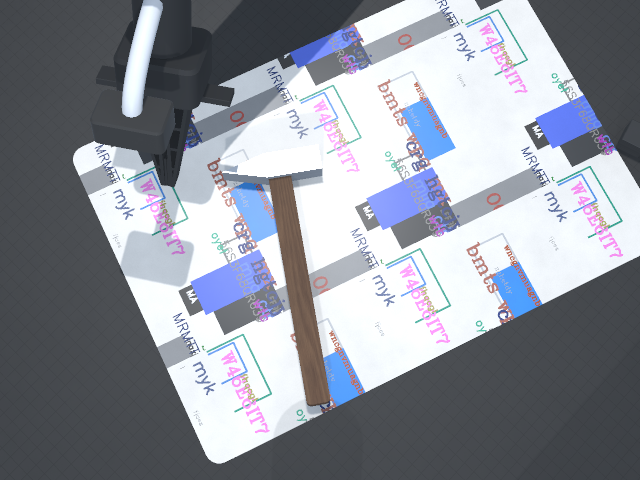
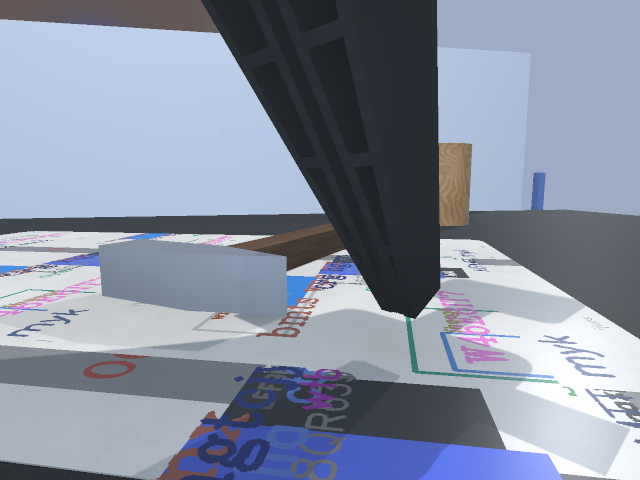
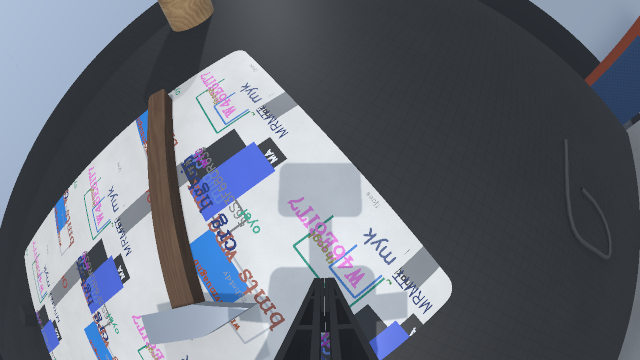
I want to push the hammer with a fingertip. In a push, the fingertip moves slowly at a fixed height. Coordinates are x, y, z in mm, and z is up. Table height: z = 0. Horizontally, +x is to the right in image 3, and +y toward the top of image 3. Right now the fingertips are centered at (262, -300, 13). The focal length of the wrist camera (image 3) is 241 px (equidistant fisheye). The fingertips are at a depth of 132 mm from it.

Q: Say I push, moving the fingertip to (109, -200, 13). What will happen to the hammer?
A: It slides, and turns counterclockwise by about 15° (seen from above).
